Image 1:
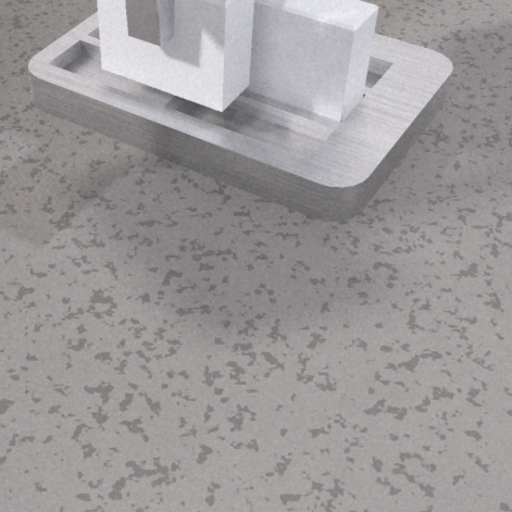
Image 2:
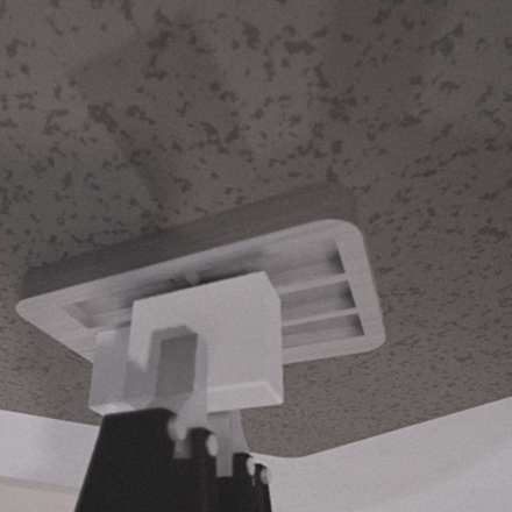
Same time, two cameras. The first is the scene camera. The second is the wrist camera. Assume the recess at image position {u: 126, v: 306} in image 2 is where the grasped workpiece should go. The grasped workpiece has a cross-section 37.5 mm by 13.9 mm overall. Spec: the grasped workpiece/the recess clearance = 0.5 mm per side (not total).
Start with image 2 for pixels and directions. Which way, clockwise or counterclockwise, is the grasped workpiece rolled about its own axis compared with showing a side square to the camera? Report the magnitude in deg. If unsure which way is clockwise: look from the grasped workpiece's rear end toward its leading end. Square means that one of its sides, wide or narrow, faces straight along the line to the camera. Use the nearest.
25 deg counterclockwise

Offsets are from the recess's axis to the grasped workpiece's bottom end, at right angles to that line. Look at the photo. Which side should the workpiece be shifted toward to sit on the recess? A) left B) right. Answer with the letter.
A

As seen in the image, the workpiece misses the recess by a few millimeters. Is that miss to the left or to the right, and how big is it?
To the right, 22 mm

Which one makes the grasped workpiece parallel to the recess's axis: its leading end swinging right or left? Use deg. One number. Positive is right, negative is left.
-1

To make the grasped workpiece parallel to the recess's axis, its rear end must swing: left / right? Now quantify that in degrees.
1 deg right

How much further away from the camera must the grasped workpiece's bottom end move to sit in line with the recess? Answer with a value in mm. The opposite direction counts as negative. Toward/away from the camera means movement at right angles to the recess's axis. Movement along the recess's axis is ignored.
+11

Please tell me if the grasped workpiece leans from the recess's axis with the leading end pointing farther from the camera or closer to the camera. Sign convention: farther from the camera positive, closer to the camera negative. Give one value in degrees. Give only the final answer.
+1
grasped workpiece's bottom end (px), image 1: [174, 79]
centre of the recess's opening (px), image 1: [254, 119]
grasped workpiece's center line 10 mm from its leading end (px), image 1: [174, 46]
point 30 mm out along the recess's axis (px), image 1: [262, 12]
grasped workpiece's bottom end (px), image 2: [205, 298]
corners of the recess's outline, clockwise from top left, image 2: [58, 306], [172, 278], [196, 305], [88, 329]
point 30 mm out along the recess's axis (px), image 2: [116, 402]
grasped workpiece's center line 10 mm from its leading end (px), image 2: [204, 330]
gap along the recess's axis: 3 mm
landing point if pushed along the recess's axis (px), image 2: [206, 290]
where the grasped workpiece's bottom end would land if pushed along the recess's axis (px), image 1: [174, 87]

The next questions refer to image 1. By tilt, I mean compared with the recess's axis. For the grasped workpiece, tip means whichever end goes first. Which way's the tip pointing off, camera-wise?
Away from the camera.

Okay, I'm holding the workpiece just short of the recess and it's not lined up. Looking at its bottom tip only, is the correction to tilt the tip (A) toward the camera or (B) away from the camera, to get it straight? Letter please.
A

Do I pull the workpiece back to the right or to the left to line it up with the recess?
right

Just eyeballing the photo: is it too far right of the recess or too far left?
It's too far left.
